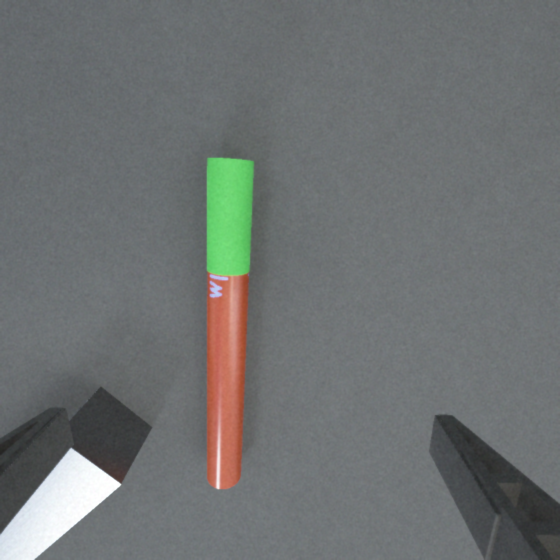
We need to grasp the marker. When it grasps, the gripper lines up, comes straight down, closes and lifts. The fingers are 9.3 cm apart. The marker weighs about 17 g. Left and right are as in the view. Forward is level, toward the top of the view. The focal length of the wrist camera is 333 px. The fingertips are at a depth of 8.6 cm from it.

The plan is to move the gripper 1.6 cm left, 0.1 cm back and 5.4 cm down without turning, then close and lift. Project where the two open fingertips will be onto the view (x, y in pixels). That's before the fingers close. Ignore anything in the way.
[113, 336] and [337, 339]

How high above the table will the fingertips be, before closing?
0.7 cm

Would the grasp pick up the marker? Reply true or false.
true
